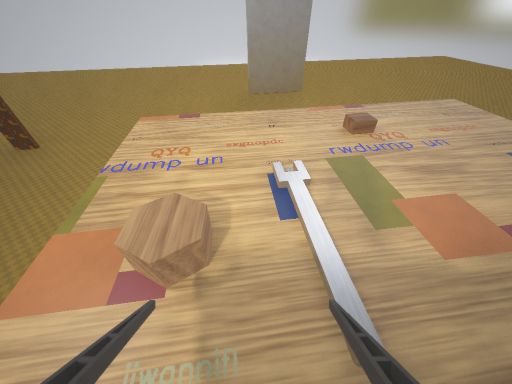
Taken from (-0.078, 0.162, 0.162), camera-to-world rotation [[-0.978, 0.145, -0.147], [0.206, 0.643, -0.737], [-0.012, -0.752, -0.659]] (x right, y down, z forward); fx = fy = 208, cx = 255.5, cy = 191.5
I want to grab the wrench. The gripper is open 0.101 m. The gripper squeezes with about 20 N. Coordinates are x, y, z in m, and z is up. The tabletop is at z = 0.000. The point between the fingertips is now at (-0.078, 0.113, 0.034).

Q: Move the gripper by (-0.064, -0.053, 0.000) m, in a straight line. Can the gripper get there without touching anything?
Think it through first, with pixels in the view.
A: Path of the gripper's tip: (241, 303) to (309, 218)
Height above the table: 0.034 m to 0.034 m
Nothing is in the way.
Answer: Yes.
